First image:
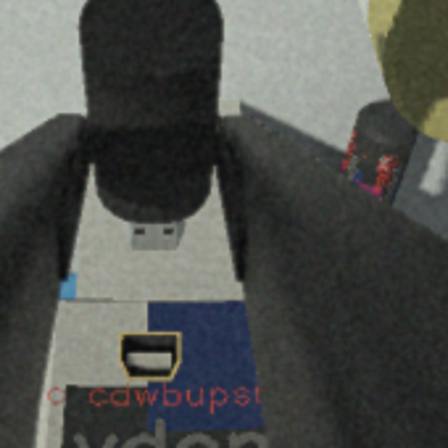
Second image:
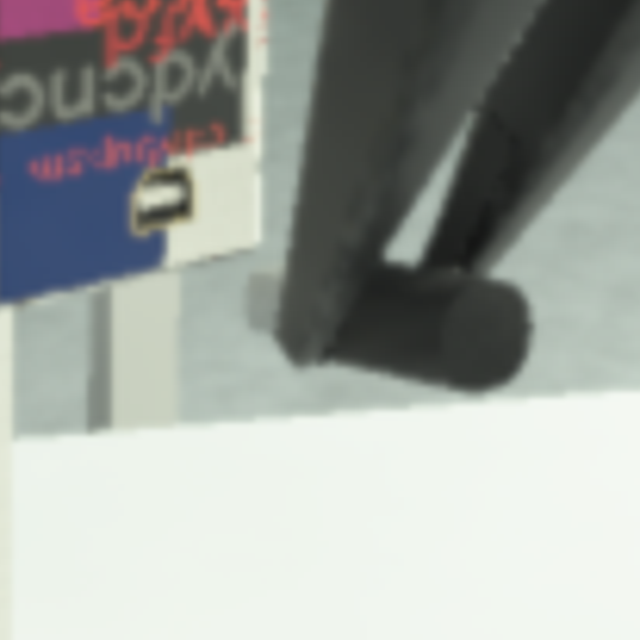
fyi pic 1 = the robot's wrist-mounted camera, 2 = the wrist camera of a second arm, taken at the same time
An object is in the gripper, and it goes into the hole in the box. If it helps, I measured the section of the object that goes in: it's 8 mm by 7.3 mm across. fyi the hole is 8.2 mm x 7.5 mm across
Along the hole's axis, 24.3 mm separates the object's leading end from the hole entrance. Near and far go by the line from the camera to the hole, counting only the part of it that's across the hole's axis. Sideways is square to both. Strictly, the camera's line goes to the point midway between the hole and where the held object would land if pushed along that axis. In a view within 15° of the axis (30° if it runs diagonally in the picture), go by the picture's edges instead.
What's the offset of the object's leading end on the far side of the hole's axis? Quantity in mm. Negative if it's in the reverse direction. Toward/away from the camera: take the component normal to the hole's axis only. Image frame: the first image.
+5.3
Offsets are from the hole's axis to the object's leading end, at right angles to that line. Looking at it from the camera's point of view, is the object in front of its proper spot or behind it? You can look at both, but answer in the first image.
behind
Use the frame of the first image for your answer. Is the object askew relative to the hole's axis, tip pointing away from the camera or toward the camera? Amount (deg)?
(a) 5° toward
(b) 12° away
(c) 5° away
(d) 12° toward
b
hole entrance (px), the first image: (149, 356)
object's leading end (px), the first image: (154, 226)
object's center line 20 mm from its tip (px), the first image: (153, 143)
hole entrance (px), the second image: (165, 197)
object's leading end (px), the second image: (270, 293)
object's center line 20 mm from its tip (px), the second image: (371, 313)
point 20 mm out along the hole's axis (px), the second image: (255, 243)
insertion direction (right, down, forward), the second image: [-0.76, -0.26, 0.60]
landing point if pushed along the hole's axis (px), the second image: (161, 235)
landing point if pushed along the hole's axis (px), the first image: (153, 327)
